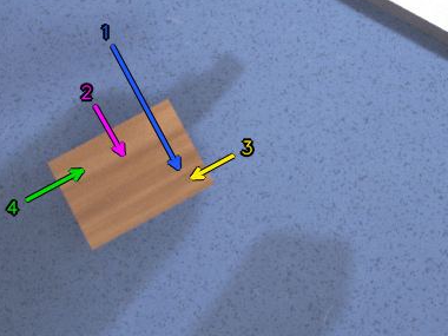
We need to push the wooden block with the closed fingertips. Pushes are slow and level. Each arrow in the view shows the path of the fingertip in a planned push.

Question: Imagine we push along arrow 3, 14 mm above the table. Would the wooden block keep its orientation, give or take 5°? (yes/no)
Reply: no
